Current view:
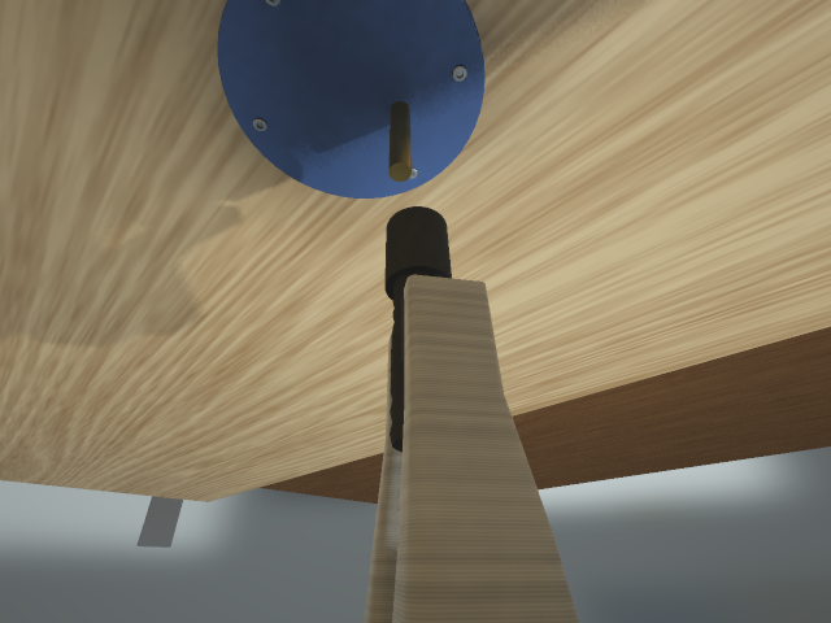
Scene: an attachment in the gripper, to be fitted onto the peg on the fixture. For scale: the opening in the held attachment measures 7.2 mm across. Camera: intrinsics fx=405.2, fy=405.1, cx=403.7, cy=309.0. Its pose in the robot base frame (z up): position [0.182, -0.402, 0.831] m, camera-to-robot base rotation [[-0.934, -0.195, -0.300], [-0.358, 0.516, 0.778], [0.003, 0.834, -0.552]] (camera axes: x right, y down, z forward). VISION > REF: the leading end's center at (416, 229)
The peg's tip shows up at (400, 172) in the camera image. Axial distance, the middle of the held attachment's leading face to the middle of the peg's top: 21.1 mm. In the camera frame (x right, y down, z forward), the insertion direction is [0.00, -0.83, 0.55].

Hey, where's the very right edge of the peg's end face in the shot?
(411, 172)
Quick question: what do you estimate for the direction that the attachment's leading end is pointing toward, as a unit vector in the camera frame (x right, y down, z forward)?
[-0.01, -0.82, 0.57]
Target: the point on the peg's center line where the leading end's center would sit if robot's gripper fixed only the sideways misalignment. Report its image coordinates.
(399, 224)
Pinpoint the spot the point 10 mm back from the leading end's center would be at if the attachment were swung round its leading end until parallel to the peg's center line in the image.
(417, 258)
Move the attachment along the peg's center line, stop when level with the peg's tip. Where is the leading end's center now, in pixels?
(415, 176)
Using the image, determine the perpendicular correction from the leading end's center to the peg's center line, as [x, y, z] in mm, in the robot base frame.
[4.7, 0.1, 0.0]
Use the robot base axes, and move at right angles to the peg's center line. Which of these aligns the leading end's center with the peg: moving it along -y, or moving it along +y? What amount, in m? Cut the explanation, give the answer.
+y, 0.0001 m
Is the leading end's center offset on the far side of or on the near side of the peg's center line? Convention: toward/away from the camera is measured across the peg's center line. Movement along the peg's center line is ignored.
far side
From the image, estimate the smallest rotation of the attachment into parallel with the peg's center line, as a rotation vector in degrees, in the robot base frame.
[-1, 0, 0]
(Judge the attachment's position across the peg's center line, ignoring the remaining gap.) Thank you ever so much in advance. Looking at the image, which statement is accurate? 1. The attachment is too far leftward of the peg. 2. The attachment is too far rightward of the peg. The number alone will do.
2
